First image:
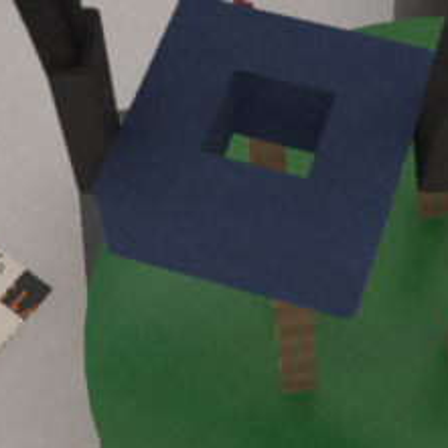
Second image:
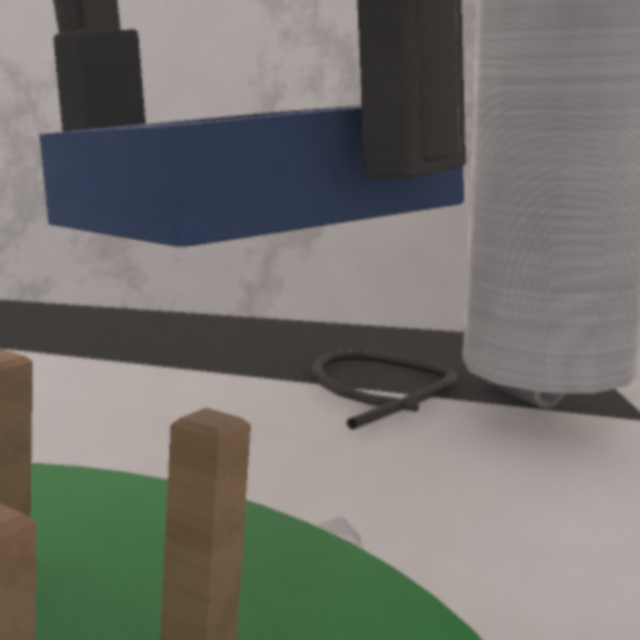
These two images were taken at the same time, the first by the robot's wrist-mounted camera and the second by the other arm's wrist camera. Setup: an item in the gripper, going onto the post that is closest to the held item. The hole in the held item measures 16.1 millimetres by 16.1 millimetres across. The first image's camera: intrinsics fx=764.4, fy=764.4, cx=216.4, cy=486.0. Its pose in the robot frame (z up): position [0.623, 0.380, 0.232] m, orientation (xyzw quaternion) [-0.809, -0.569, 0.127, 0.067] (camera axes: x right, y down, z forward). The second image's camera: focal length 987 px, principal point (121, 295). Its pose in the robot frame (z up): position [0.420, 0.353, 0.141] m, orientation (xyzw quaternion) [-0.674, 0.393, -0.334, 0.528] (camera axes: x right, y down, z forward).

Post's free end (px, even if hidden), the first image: (291, 274)
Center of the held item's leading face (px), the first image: (265, 182)
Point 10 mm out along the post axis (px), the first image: (289, 247)
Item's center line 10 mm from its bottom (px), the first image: (268, 137)
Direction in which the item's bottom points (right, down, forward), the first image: [0.02, 0.32, 0.95]
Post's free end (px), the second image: (211, 417)
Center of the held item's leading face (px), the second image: (241, 214)
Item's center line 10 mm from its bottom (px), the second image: (236, 140)
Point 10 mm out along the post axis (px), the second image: (215, 350)
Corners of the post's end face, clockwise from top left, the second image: (180, 417), (205, 407), (241, 417), (217, 428)
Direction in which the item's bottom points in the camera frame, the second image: [0.09, 0.98, 0.18]
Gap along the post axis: 29.8 mm
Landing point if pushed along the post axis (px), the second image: (228, 423)
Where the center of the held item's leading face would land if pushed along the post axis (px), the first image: (275, 276)
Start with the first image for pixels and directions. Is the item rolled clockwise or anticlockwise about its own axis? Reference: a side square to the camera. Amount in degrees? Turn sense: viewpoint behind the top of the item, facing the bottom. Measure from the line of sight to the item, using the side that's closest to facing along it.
Clockwise, 14°
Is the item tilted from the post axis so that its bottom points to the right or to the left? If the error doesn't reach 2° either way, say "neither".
Left
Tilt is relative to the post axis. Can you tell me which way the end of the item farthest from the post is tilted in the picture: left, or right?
Right
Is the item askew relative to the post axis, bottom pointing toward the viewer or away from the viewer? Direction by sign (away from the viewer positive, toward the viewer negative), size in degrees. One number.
-3
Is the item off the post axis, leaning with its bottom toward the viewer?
Yes
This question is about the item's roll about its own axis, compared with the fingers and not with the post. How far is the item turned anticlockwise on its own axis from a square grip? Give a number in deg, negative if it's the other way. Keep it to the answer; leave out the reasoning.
-18
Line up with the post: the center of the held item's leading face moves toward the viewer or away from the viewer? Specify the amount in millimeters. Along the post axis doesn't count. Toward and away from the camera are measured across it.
0.0 mm
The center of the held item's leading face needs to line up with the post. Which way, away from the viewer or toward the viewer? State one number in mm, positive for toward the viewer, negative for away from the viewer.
0.0
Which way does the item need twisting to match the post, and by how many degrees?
Counterclockwise, 25°
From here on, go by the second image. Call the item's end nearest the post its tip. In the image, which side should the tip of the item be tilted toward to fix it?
Left
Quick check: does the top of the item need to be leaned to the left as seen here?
No.
